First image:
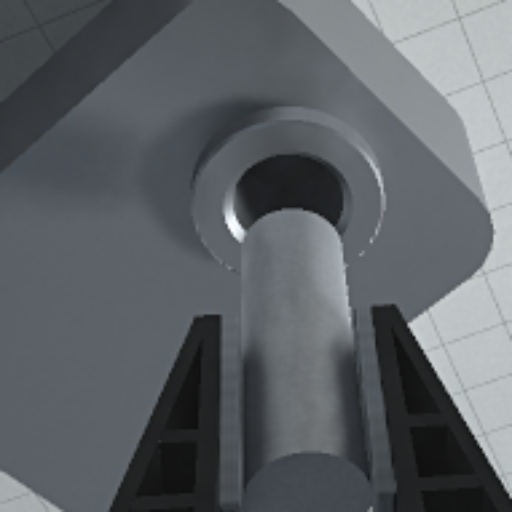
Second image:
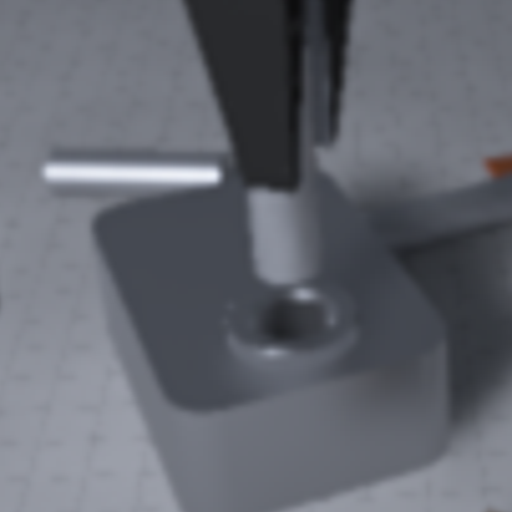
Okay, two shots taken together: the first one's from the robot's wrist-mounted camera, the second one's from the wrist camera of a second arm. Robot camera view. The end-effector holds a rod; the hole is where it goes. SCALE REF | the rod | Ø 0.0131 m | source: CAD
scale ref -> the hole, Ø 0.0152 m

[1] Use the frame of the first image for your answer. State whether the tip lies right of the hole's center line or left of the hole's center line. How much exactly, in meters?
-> 0.000 m
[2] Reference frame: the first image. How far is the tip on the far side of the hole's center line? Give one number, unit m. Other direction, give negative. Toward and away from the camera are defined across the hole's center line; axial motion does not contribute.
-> 0.000
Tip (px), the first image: x=291, y=252
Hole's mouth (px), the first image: x=288, y=207
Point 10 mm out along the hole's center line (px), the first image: x=291, y=246
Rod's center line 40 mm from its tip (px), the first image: x=304, y=454
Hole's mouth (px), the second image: x=293, y=314
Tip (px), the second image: x=289, y=265
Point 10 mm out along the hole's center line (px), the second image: x=289, y=272
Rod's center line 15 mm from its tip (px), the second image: x=283, y=199
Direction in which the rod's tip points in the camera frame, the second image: [0.01, 0.87, 0.50]
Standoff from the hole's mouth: 0.011 m
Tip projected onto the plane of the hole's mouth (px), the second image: x=293, y=314
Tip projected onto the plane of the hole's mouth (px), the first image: x=288, y=206
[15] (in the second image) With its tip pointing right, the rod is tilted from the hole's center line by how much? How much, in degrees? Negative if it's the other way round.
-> -0.3
